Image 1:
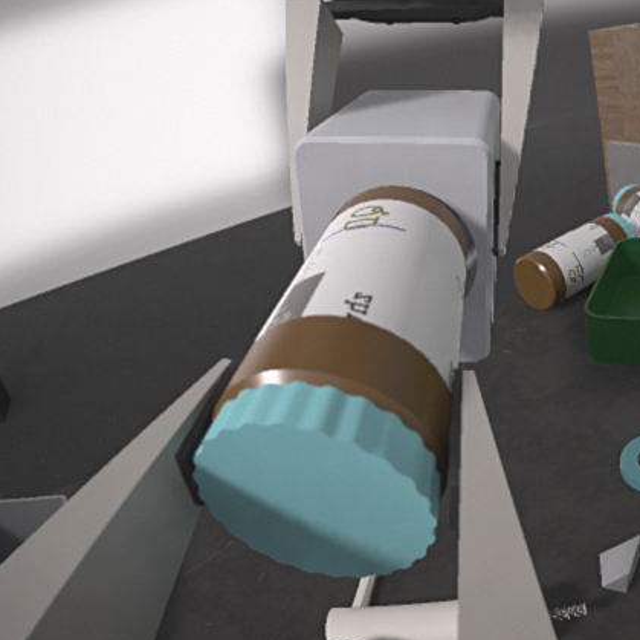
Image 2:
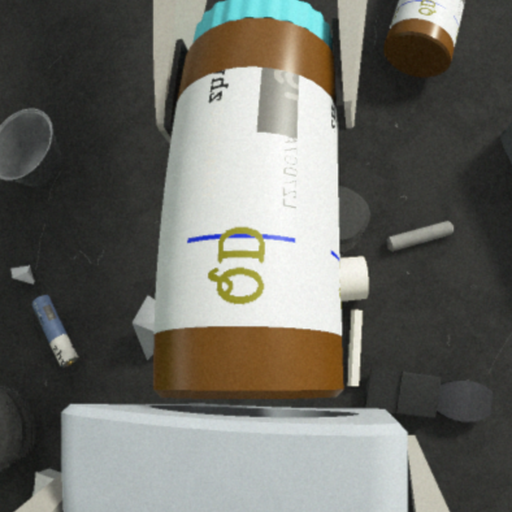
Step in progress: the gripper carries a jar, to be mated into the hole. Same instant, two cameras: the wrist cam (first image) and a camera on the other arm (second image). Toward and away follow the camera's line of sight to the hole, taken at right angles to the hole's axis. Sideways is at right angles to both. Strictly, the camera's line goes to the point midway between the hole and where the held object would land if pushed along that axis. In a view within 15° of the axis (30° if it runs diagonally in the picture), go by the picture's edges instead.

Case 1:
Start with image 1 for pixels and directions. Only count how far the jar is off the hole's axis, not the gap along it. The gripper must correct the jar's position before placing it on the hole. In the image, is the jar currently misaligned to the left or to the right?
To the left
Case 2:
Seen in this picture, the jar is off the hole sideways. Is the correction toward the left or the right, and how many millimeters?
Toward the right, 2.2 mm
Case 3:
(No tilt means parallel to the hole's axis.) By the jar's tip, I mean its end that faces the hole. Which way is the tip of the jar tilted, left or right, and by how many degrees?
Left, 2 degrees
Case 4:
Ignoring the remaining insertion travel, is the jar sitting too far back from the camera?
No.
